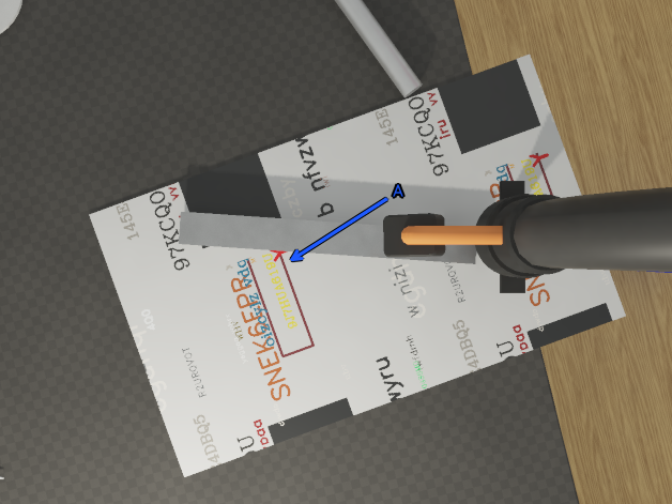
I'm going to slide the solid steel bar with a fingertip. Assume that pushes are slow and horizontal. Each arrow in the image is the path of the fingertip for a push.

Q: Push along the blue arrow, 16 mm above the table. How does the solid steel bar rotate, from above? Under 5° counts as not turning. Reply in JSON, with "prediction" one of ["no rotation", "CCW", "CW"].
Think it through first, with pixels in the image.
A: The push goes from [386, 199] to [292, 259].
In the image, it goes mostly left.
The center of mass is at [328, 238].
The push's line passes through the center of mass.
Pushing left, through the center of mass, slides it with almost no turn.
Answer: {"prediction": "no rotation"}
